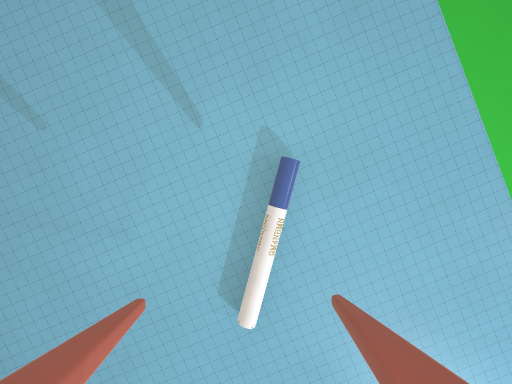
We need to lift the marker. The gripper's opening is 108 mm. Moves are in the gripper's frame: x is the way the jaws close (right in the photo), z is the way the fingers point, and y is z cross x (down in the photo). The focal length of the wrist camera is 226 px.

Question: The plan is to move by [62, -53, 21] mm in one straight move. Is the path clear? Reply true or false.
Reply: true

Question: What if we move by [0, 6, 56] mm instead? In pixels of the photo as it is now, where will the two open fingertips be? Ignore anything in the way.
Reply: [178, 274] and [308, 271]

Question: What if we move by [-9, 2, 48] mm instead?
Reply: [162, 273] and [299, 271]

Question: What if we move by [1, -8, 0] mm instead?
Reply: [147, 291] and [333, 287]

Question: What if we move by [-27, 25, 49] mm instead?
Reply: [142, 301] and [277, 299]

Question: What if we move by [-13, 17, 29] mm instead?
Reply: [147, 306] and [299, 303]

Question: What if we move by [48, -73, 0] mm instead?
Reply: [226, 176] and [416, 173]

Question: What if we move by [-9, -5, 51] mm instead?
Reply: [164, 263] and [298, 261]
